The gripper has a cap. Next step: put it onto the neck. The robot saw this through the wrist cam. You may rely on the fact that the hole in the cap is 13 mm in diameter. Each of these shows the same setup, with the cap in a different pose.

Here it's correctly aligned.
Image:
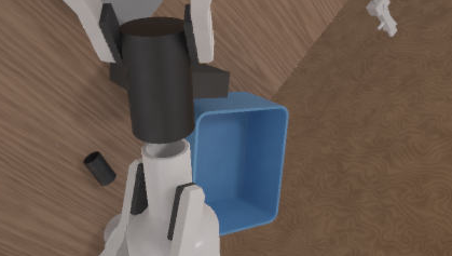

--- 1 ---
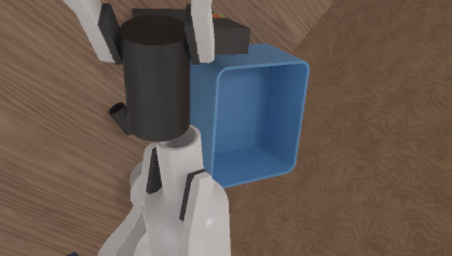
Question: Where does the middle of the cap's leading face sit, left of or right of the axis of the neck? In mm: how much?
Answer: left, 4 mm

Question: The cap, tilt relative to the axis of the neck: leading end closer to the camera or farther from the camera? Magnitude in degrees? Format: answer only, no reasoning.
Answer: farther, 1.7°

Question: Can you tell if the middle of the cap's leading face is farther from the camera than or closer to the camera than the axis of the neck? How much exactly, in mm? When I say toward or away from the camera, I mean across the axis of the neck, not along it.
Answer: closer, 2 mm
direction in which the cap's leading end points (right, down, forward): [-0.08, 0.81, 0.57]

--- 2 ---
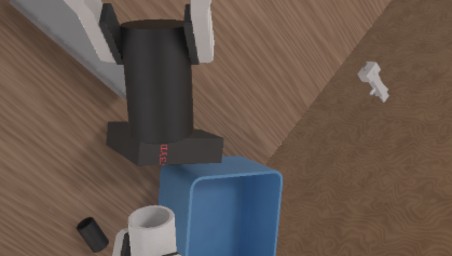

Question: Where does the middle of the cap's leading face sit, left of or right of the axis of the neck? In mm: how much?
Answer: right, 4 mm

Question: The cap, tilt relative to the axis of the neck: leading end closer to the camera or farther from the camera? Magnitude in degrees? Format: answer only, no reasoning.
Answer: 0.0°

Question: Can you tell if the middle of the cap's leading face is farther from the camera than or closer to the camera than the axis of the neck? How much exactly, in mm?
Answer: closer, 3 mm
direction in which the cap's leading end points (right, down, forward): [-0.01, 0.95, 0.32]

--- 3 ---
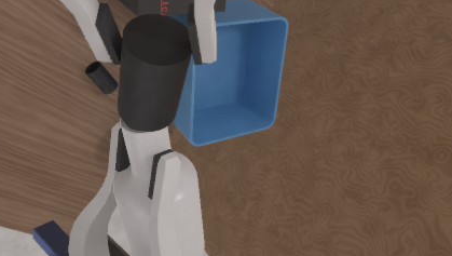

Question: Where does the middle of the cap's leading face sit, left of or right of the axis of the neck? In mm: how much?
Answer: right, 2 mm

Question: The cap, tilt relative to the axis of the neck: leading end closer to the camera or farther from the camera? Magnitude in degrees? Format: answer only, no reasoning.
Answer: farther, 15.9°

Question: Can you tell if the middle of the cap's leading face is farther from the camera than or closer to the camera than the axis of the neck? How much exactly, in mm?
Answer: closer, 1 mm
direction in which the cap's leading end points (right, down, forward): [-0.27, 0.58, 0.77]

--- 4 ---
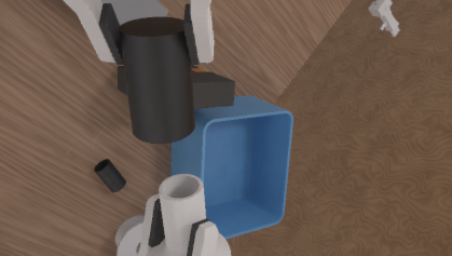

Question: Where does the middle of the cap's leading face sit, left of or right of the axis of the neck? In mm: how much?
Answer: left, 3 mm

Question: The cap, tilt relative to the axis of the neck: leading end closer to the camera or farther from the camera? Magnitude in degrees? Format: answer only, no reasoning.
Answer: closer, 1.0°

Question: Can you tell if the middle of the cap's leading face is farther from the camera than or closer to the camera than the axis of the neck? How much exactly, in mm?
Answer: closer, 1 mm
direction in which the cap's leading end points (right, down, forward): [-0.01, 0.89, 0.45]
